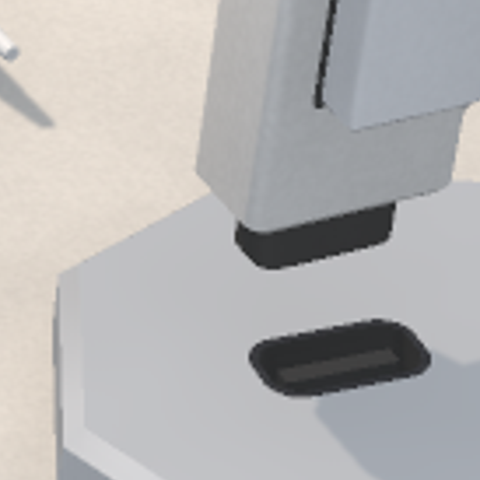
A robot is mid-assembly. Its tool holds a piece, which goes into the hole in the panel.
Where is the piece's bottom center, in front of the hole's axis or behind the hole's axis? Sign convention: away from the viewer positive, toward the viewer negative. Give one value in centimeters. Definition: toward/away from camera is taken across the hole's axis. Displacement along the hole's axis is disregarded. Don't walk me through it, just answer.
0.29

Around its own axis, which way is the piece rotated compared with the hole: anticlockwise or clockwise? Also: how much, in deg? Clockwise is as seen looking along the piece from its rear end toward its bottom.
anticlockwise, 4 degrees

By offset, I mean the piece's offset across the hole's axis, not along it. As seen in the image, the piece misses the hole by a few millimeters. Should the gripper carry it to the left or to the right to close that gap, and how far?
To the right, 4.1 mm
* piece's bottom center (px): x=312, y=238
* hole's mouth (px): x=339, y=358
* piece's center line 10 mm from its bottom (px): x=327, y=143
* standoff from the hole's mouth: 1.02 cm
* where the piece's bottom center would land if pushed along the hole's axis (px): x=297, y=332
